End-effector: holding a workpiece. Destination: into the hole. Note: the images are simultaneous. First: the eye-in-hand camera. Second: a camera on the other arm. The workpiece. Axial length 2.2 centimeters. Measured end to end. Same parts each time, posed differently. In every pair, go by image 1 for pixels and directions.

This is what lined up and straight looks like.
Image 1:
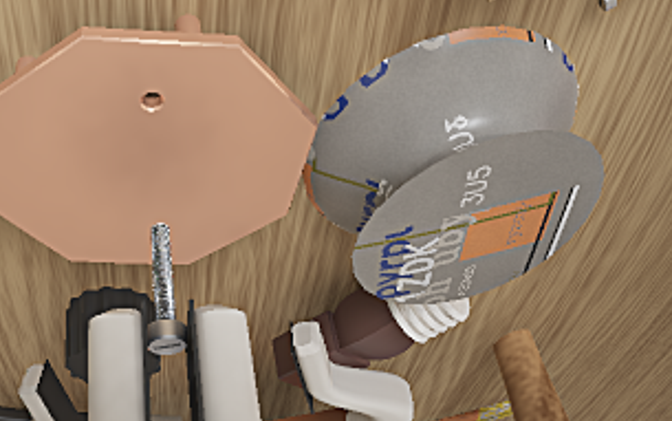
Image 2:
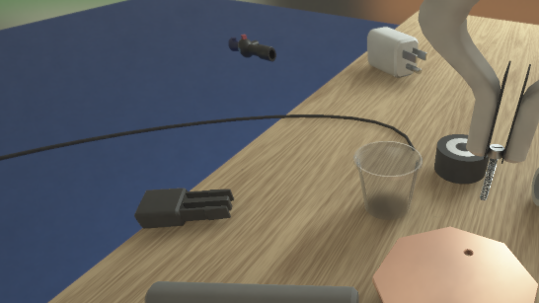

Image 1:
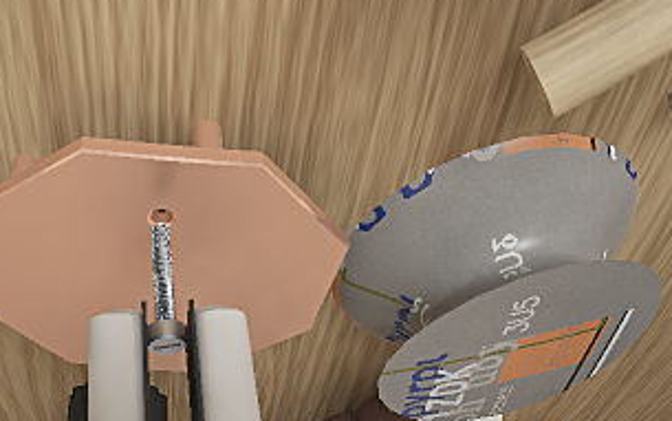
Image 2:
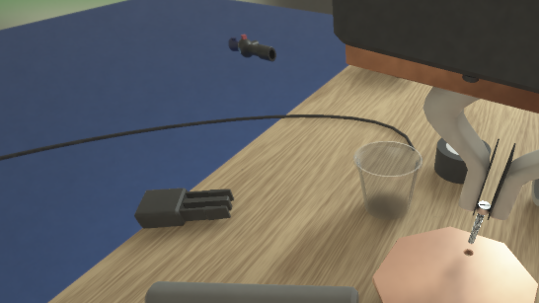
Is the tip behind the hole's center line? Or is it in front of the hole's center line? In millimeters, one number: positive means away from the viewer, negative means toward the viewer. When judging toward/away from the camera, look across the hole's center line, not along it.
-3

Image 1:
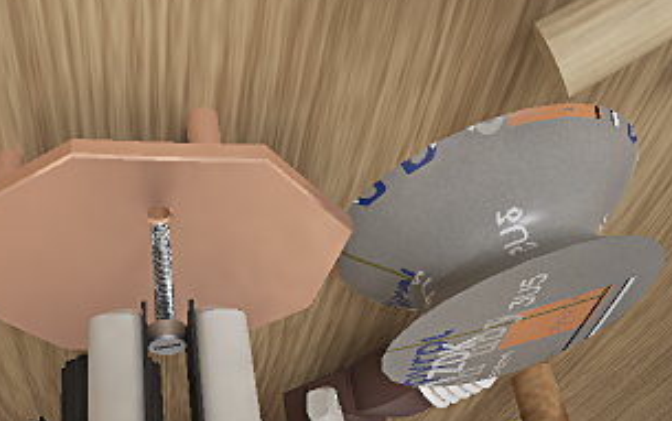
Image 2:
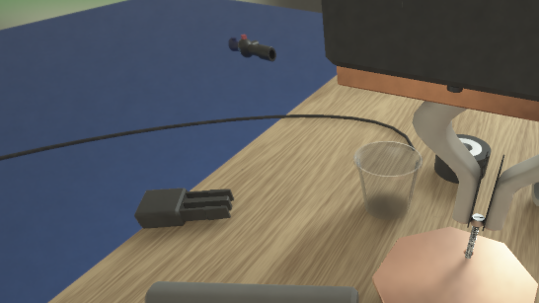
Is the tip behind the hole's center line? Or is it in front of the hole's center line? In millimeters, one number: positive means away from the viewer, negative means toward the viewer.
+3

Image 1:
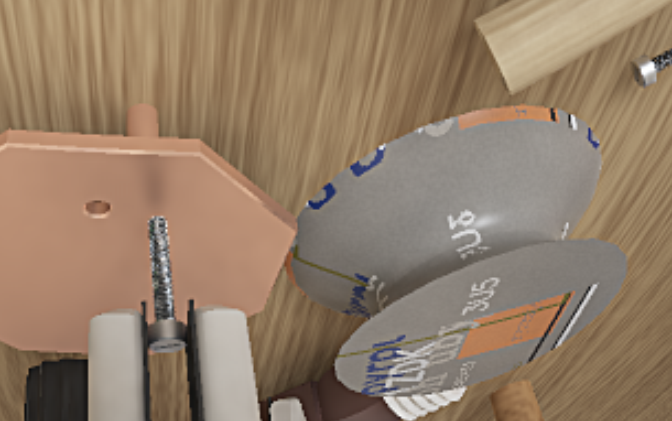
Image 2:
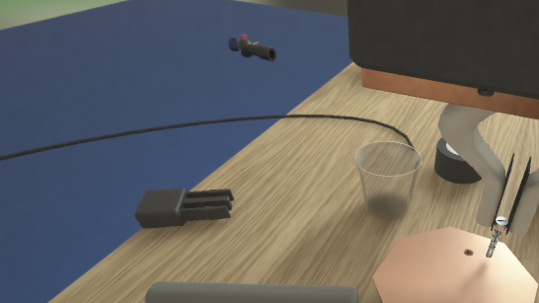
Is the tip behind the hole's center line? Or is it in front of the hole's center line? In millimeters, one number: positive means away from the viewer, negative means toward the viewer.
+1

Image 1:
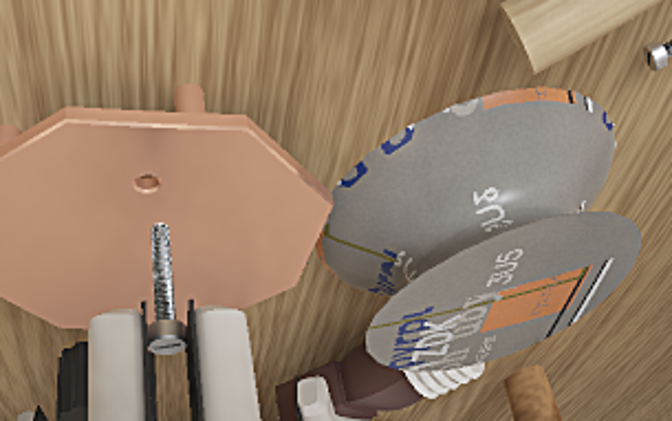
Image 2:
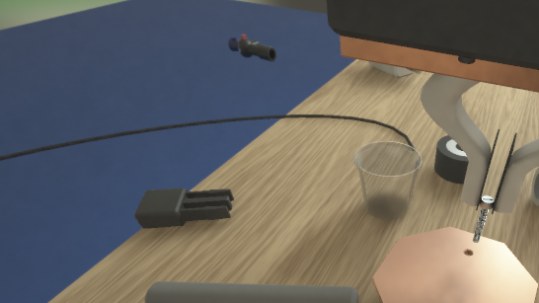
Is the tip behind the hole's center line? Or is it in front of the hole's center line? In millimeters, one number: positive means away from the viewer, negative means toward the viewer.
+1

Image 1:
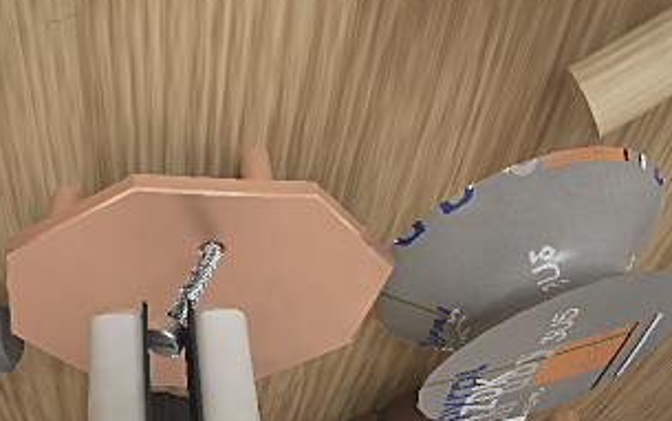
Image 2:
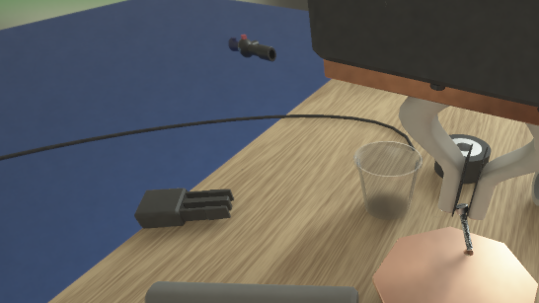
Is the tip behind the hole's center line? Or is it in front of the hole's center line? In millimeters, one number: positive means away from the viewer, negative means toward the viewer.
-1
